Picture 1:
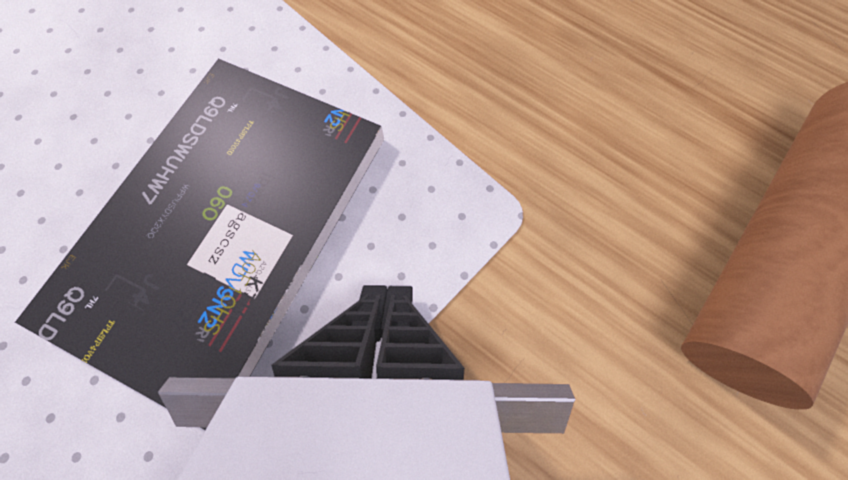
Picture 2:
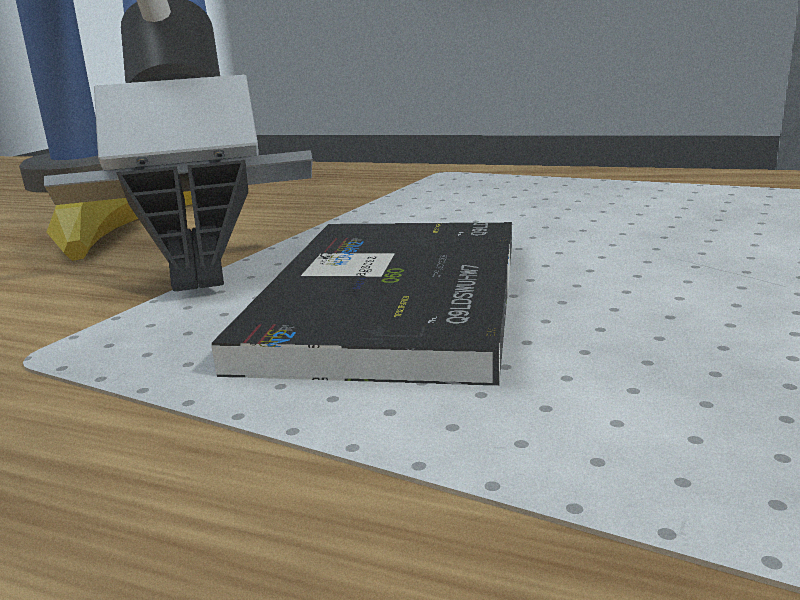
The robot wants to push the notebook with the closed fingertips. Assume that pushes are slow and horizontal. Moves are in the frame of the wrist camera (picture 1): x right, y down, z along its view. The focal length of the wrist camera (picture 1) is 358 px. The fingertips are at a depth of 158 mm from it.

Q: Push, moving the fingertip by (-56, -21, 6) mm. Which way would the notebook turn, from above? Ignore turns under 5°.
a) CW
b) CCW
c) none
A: c

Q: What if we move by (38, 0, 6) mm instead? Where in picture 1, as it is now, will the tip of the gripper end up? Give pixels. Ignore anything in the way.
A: (471, 289)
